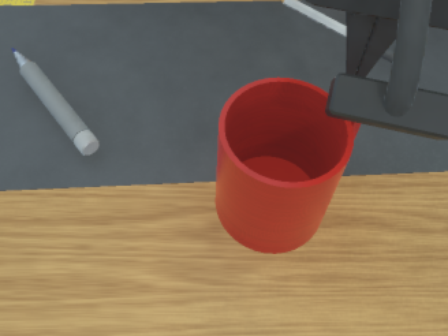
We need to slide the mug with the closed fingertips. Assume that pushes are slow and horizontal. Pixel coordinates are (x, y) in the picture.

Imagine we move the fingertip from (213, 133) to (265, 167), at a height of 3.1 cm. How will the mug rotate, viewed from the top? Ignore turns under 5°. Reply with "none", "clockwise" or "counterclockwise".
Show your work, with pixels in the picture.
In the picture, it goes mostly right.
The center of mass is at (282, 169). Projected to the push's height, it's at (280, 176).
The push's line passes through the center of mass.
Pushing right, through the center of mass, slides it with almost no turn.
Answer: none
